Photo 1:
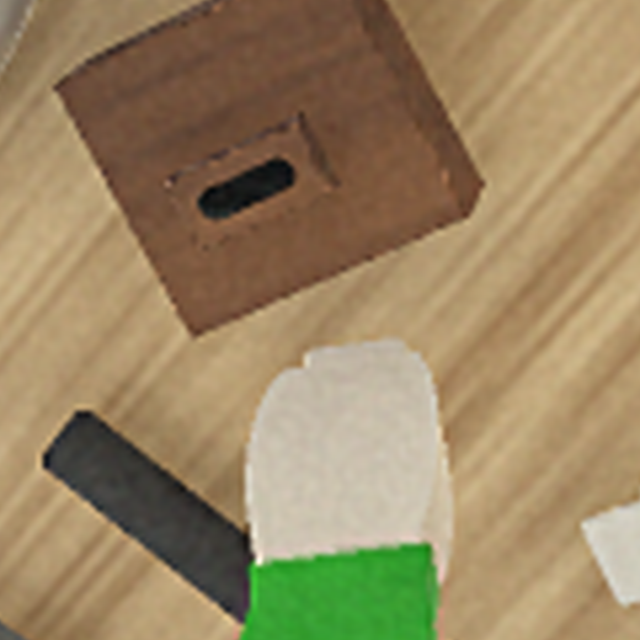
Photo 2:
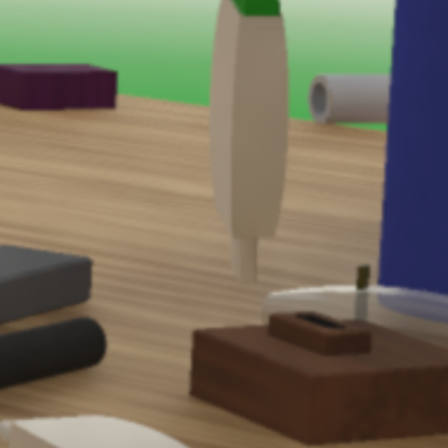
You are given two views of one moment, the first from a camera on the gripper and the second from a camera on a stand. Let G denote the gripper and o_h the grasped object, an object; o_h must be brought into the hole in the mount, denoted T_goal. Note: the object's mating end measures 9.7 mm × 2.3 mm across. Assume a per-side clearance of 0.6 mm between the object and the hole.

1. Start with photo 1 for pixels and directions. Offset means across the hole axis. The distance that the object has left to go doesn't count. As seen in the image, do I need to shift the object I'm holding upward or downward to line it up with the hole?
upward

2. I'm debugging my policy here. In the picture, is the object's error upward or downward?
Downward

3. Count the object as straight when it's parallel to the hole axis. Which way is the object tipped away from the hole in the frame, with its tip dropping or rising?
rising

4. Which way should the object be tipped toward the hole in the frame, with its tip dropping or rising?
dropping

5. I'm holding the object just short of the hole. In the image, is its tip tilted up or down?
Up

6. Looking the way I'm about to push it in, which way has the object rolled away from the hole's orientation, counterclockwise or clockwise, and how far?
Clockwise, 19.6°.

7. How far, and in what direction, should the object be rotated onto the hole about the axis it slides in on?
19.6 degrees counterclockwise

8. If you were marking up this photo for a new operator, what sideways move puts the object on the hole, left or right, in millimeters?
Left, 12.9 mm

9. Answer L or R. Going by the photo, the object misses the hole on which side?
R

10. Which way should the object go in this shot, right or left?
It should go left.

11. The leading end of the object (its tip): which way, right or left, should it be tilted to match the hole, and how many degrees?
Right, 10.9°

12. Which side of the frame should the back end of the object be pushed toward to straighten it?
Left
